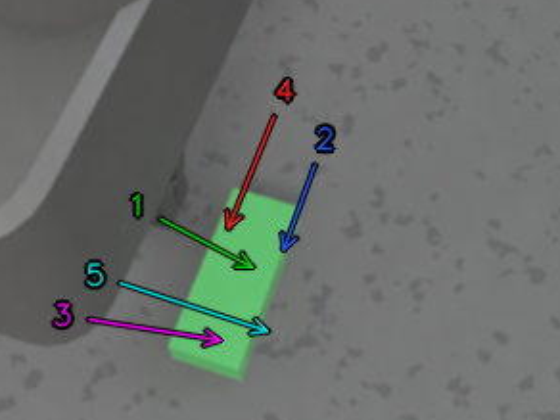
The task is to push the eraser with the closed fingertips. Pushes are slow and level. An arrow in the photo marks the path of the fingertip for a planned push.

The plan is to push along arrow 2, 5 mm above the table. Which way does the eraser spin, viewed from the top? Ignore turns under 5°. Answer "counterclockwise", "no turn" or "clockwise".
clockwise

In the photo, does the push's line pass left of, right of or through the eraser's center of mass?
Right of it

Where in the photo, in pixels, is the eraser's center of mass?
(237, 281)

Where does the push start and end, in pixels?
From (315, 164) to (283, 249)
